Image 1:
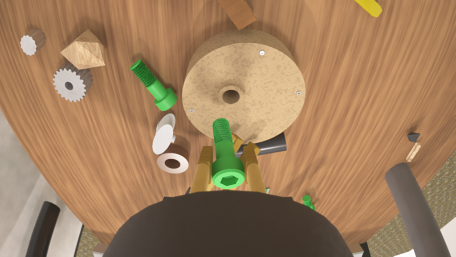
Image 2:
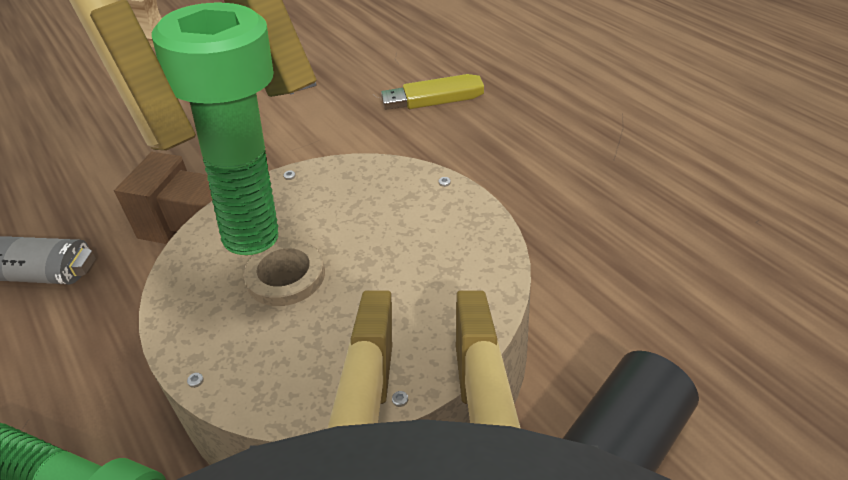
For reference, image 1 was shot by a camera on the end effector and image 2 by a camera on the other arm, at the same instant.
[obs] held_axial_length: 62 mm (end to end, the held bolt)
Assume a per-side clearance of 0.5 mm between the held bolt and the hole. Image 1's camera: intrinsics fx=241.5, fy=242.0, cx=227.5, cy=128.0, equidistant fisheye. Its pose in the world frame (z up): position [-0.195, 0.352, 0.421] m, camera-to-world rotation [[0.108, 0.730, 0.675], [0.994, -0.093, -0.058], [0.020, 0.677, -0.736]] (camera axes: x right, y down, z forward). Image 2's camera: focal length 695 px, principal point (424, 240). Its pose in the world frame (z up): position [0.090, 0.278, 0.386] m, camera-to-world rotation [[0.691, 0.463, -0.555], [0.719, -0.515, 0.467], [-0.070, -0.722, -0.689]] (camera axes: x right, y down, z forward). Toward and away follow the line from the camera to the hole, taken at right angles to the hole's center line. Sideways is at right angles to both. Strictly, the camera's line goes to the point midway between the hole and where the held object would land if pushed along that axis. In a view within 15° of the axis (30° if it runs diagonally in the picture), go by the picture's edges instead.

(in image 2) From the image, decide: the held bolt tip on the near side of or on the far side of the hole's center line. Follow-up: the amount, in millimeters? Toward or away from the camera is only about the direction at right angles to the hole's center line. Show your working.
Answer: Image 2: leading end at (250, 237), hole at (283, 266)
Image 1: leading end at (220, 124), hole at (231, 96)
Let g be the gap along the axis, d the offset away from image 2's camera, and s the offset to the right in image 2
s ≈ -6.5 mm
In image 2 it looks 10.3 mm out along the axis: 0.73 g + 0.69 d + 0.01 s = 10.3
In image 1 it looks 24.1 mm out along the axis: 0.58 g - 0.77 d + 0.27 s = 24.1
Solving: g = 26.8 mm, d = -13.4 mm
=> near side, 13.4 mm
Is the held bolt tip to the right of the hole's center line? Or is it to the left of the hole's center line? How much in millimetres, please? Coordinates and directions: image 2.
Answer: left, 6.5 mm
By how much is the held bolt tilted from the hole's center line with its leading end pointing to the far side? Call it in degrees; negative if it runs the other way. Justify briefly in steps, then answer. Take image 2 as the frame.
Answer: If it were straight, the held bolt would be seen about 50° from end-on
It's seen about 51° from end-on
Its back end leans 51 - 50 = 1° to the far side, so its leading end points to the near side
=> -1
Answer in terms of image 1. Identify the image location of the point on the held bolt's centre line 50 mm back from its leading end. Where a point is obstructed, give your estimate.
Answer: (227, 167)
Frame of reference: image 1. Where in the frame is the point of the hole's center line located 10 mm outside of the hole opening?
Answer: (231, 103)
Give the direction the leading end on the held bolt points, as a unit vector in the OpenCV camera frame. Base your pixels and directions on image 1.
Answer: [-0.12, -0.68, 0.73]
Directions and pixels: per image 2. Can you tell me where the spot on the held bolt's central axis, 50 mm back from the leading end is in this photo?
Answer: (218, 73)
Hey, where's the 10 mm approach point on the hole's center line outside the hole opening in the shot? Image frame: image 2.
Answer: (276, 244)
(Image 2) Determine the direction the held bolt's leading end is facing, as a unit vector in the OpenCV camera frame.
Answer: [-0.01, 0.76, 0.65]
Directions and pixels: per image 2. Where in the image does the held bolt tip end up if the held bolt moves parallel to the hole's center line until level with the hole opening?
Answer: (272, 302)
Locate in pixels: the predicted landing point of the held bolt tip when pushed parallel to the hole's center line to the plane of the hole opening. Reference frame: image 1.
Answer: (220, 106)
